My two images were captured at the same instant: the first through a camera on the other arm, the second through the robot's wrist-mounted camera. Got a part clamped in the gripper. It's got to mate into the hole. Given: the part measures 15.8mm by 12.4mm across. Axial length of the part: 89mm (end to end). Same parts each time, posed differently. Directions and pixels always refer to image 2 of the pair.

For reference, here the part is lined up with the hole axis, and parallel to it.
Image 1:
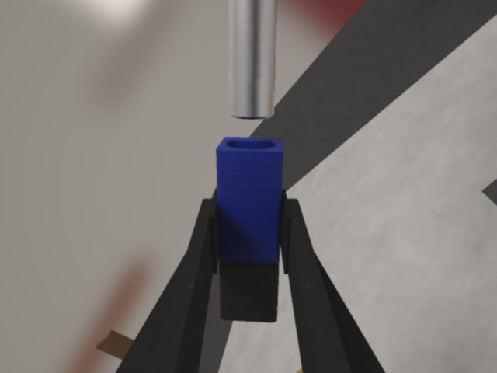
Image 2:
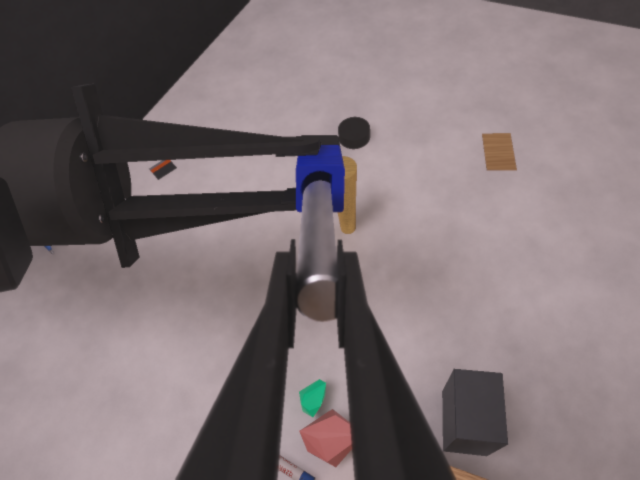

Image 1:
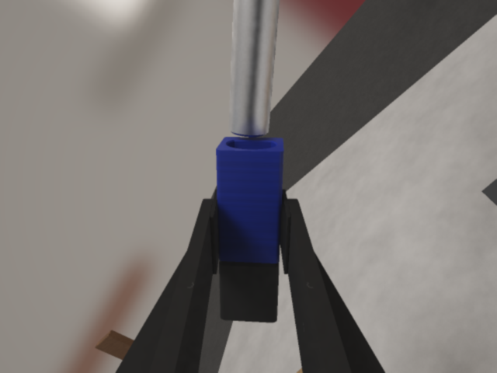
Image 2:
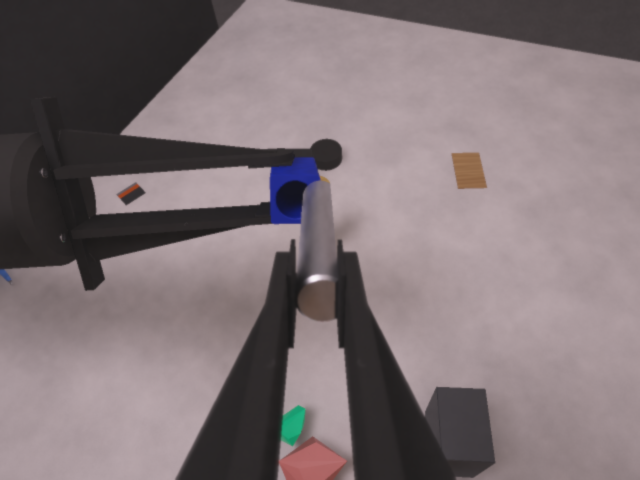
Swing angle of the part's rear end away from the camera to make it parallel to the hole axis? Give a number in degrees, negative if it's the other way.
-3

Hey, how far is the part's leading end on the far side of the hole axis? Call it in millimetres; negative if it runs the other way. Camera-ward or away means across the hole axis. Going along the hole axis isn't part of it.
0

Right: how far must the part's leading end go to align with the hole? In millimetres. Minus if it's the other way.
-12

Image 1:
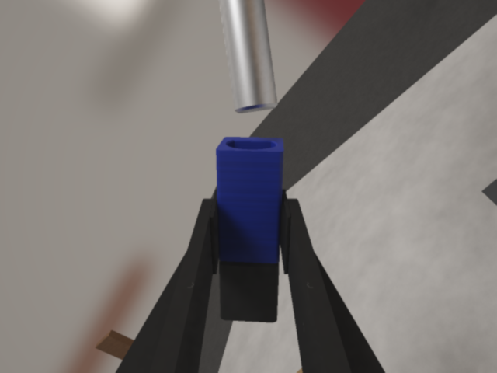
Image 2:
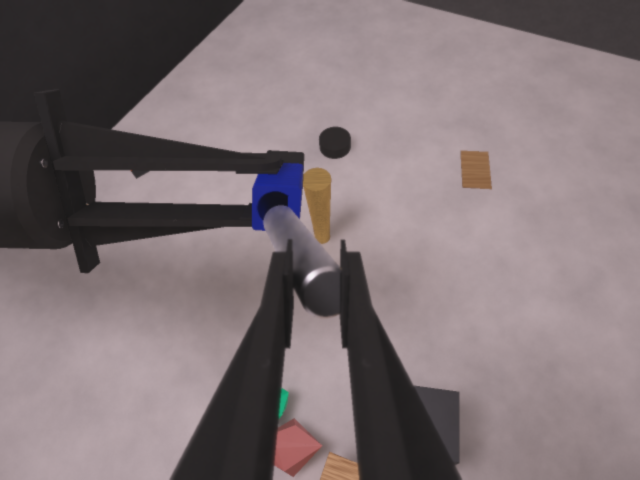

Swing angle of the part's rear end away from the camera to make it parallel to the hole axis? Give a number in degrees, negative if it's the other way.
11

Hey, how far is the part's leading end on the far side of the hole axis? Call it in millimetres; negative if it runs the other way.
1

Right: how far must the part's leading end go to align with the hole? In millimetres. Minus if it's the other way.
-3

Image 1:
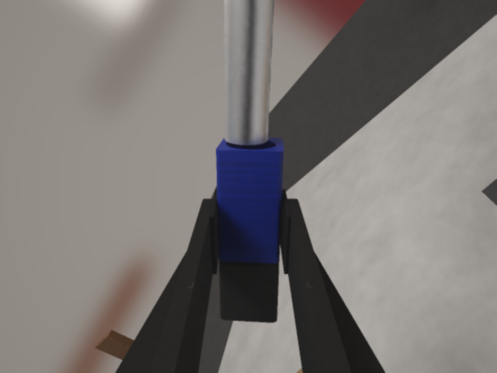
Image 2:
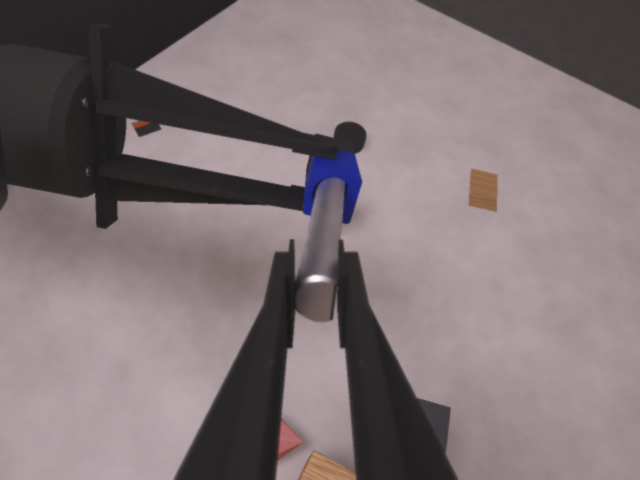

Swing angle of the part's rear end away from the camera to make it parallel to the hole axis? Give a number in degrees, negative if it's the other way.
0

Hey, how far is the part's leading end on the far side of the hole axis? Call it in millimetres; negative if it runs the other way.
-2

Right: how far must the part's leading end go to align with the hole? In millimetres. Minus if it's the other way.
-1

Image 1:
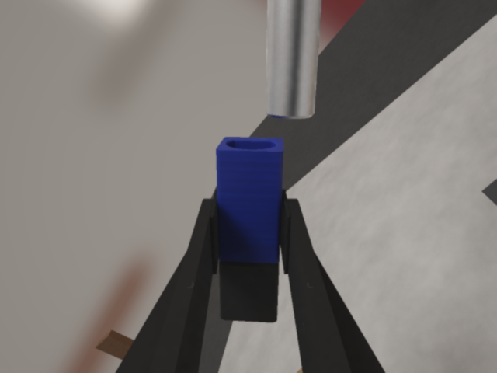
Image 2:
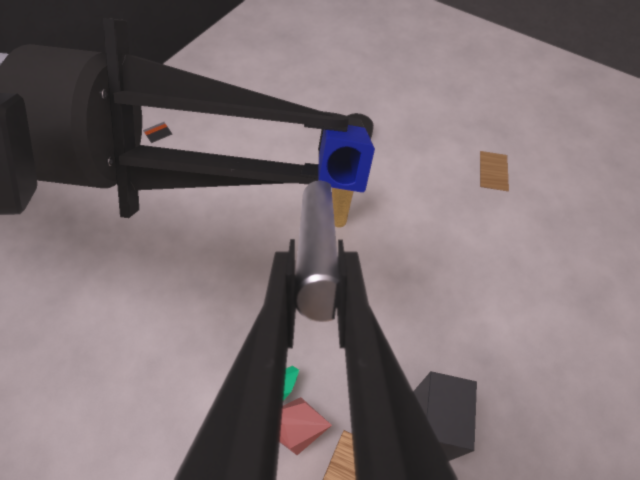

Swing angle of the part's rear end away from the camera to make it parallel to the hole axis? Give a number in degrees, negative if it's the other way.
0

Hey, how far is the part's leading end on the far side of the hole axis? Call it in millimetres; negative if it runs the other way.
9

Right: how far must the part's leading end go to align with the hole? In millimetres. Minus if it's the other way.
14

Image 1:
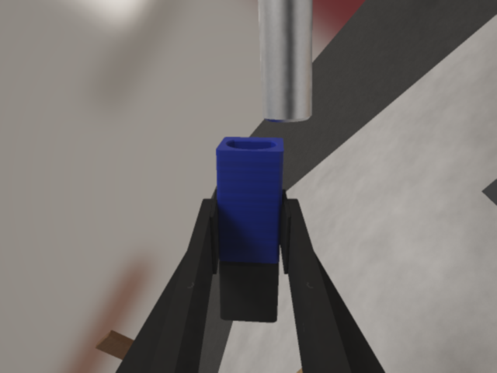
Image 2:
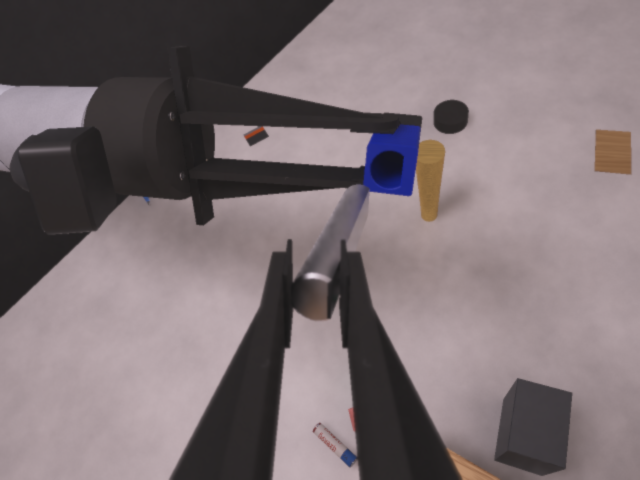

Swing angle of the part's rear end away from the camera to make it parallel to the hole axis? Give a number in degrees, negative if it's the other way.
3

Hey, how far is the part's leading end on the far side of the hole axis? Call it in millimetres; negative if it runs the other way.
14

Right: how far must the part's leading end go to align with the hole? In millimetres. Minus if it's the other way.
9
